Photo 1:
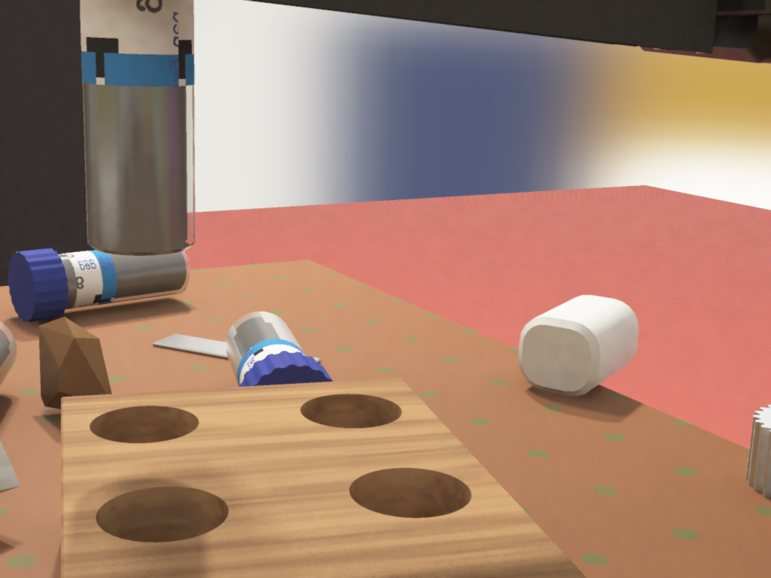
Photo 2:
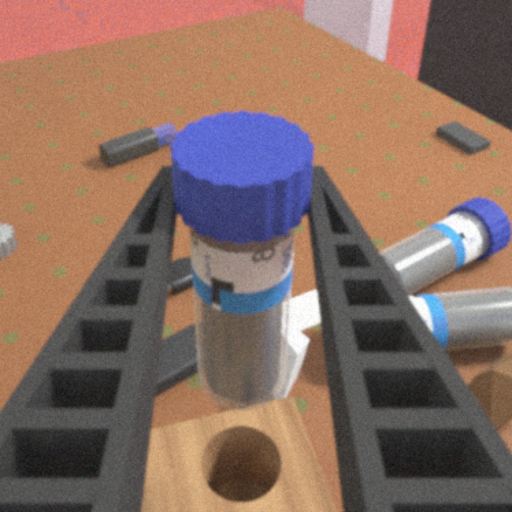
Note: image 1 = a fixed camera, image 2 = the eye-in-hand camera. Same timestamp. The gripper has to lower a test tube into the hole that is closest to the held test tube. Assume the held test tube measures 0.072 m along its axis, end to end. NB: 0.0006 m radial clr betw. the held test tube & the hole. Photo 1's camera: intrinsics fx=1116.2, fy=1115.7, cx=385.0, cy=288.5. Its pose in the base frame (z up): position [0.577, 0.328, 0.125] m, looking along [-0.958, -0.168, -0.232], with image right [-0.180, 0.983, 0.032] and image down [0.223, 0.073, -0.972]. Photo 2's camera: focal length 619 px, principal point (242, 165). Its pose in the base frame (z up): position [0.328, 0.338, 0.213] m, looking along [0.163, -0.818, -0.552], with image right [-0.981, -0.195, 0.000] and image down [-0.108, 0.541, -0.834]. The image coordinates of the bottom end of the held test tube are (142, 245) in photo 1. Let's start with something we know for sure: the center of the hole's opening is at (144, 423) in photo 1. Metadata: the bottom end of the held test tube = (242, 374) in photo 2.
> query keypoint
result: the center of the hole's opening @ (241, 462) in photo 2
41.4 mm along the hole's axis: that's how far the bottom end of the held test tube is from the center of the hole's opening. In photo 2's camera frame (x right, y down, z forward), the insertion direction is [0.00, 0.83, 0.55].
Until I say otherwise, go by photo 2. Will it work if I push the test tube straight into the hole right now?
Yes. It's lined up and straight, so guide it straight in.
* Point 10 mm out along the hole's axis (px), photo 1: (144, 382)
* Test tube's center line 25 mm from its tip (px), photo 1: (139, 132)
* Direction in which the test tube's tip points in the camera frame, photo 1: [-0.03, 0.97, 0.23]
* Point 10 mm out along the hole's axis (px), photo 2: (241, 442)
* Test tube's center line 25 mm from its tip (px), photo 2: (242, 308)
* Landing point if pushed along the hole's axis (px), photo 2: (242, 462)
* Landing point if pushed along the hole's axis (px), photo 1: (145, 423)
